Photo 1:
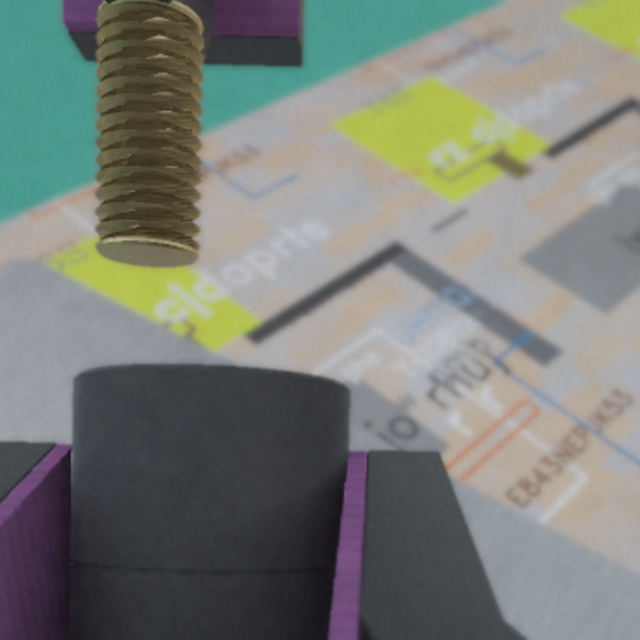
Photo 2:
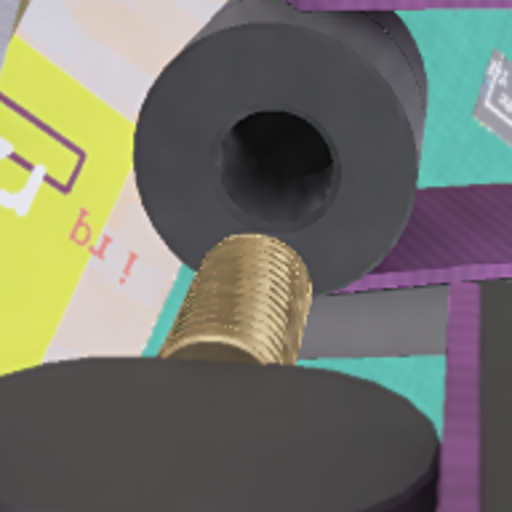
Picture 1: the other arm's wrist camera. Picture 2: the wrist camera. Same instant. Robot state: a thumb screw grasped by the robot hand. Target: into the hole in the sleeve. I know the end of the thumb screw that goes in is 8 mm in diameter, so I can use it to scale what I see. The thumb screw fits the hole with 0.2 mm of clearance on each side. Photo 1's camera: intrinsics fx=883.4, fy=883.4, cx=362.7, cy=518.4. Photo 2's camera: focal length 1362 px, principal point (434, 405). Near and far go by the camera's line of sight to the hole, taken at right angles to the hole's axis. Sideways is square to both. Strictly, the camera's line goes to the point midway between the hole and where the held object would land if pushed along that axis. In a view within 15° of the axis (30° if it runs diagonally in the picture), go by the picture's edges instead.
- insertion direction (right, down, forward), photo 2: [0.03, -0.44, 0.90]
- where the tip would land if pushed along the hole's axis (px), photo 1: (145, 381)
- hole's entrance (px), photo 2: (274, 169)
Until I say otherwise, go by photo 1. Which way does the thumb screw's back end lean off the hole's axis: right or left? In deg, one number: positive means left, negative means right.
0
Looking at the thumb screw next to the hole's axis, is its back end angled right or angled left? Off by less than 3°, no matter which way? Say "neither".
neither
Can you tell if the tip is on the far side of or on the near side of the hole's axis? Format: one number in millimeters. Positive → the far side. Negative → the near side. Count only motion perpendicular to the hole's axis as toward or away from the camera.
+1.2
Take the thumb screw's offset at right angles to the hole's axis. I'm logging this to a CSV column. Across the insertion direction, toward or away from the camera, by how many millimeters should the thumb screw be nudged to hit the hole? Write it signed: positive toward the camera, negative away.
1.2
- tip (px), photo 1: (148, 256)
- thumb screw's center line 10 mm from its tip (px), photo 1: (149, 122)
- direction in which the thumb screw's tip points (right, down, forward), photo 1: [-0.03, 1.00, 0.05]
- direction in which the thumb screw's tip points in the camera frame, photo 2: [0.01, -0.44, 0.90]
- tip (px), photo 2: (254, 286)
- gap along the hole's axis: 9.4 mm
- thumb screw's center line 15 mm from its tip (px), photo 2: (221, 379)
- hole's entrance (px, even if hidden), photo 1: (215, 382)
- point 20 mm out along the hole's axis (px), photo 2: (229, 266)
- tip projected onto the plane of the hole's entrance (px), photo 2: (273, 240)
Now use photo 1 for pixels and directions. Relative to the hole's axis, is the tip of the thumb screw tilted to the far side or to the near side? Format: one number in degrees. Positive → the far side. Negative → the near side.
+1
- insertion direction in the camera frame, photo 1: [-0.02, 1.00, 0.03]
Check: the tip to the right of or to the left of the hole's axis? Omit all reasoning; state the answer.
left
